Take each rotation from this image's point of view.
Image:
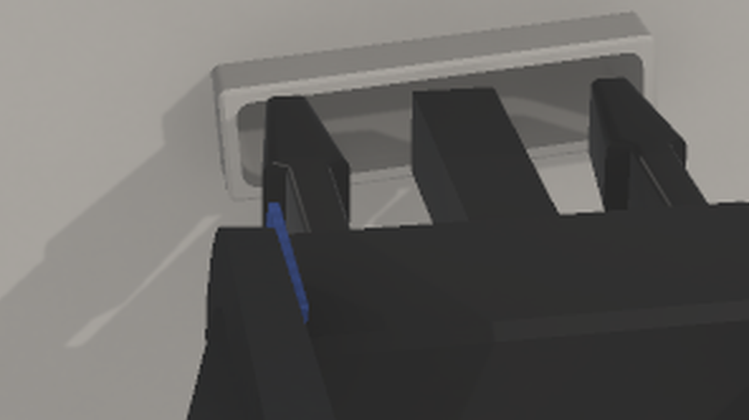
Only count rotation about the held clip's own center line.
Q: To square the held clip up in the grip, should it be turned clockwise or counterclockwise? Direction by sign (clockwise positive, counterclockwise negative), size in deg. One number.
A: 5.9
